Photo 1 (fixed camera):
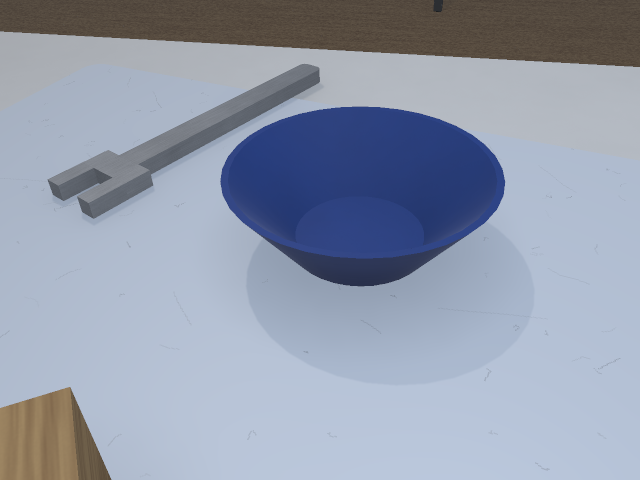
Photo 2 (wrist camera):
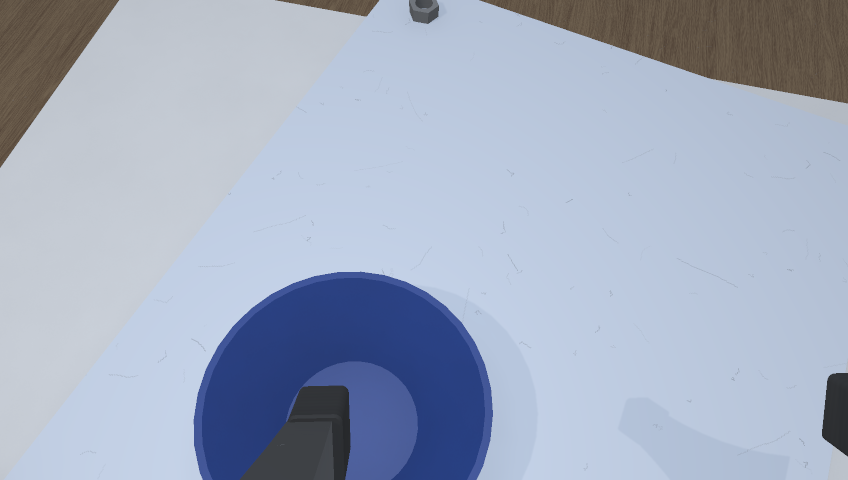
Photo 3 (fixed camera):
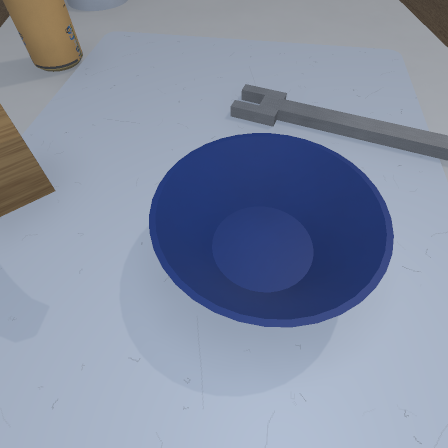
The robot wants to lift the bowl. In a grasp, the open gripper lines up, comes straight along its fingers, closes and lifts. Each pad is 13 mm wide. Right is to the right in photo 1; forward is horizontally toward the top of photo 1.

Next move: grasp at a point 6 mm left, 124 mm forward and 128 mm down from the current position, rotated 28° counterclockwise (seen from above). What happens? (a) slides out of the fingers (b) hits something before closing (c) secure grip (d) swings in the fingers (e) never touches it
e
